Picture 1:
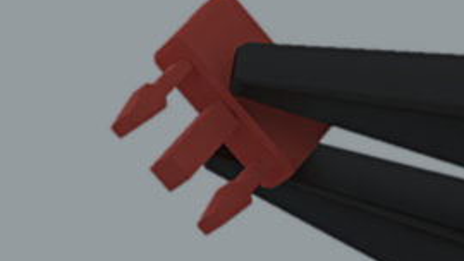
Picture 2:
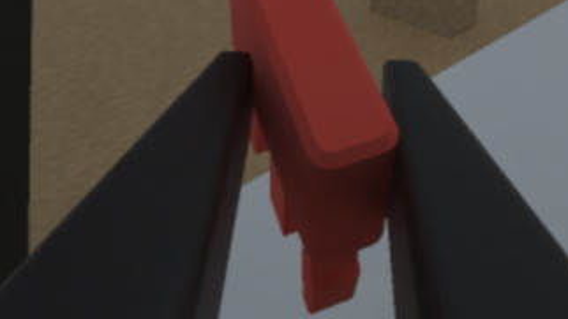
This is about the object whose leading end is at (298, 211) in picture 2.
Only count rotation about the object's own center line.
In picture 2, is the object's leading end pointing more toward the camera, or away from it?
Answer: away
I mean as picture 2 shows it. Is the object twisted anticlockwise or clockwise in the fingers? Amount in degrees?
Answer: anticlockwise, 23 degrees
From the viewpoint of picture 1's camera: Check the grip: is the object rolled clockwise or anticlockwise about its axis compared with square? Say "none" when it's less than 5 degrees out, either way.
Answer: clockwise
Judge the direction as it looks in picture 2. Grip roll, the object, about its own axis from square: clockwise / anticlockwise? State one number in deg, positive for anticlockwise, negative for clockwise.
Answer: 23
